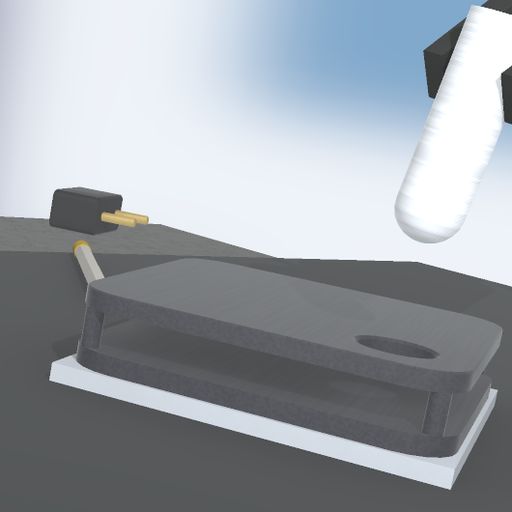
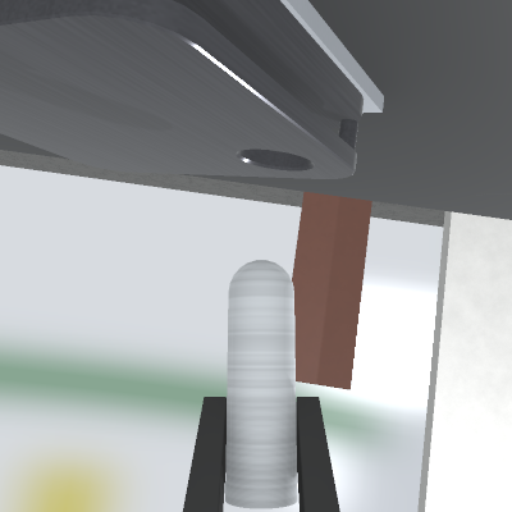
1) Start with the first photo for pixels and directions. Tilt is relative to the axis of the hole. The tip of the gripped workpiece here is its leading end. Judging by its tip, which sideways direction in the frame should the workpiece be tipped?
Right
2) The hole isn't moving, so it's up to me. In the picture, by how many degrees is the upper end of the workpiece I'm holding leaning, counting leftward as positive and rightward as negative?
-10°
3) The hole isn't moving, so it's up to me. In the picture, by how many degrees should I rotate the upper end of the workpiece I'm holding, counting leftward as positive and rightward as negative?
10°
